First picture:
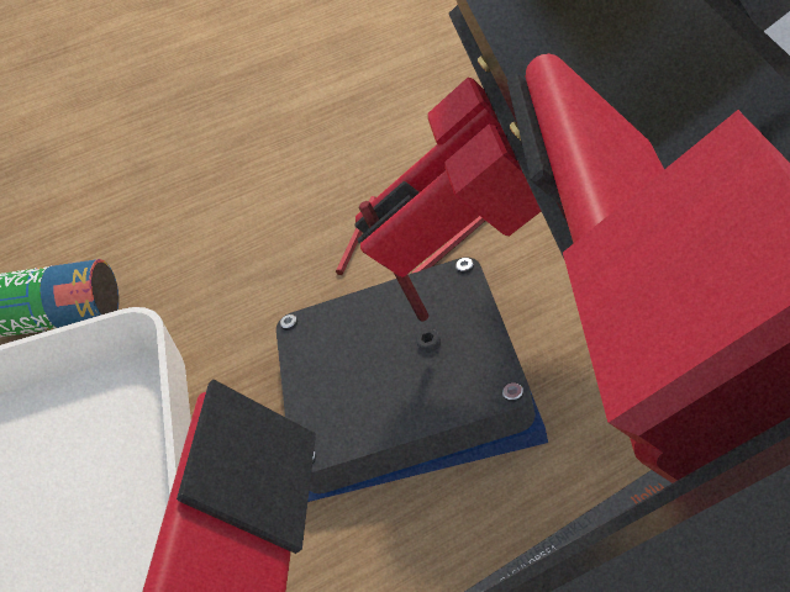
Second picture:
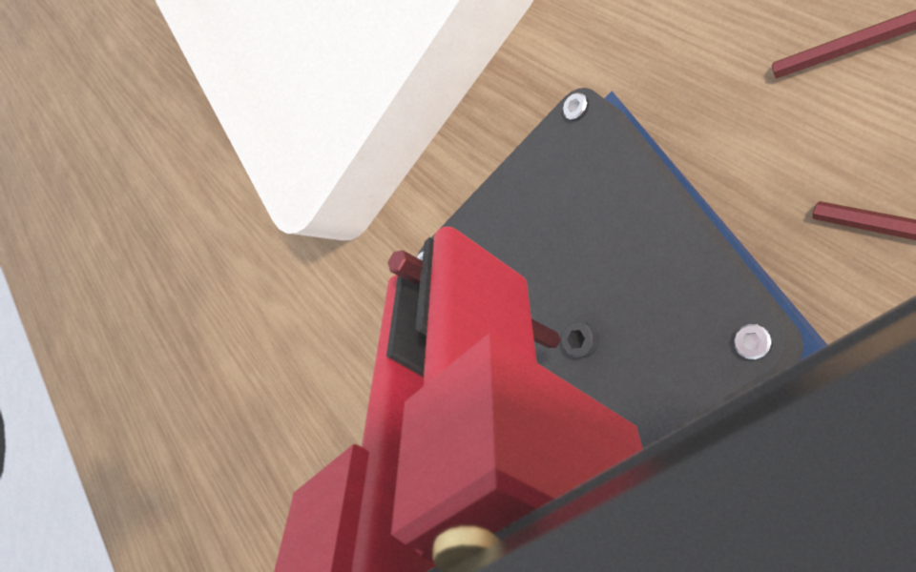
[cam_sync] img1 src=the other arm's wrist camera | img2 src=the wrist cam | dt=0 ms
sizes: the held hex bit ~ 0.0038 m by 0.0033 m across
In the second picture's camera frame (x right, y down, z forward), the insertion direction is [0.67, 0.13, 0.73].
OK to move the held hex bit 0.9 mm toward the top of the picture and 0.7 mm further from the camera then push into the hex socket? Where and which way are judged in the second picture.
No. Swing the held hex bit's rear end 11 deg toward the bottom of the picture and 2 deg further from the camera, pivoting on its tip. Then make that move, and slide it straight in.
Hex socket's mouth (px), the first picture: (427, 337)
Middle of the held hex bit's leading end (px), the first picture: (424, 318)
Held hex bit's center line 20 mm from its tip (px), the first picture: (400, 273)
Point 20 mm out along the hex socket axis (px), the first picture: (413, 298)
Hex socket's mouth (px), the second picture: (575, 339)
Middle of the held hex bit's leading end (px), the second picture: (553, 340)
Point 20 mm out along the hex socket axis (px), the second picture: (522, 332)
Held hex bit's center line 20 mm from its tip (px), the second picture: (499, 313)
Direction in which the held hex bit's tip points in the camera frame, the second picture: [0.61, 0.32, 0.73]
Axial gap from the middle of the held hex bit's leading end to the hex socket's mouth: 9.8 mm
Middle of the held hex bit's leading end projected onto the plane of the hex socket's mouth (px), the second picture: (578, 343)
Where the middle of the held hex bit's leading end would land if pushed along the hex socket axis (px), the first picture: (430, 336)
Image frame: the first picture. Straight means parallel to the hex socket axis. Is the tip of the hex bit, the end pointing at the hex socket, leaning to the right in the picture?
Yes
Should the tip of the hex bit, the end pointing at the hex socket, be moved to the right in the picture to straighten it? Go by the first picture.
No
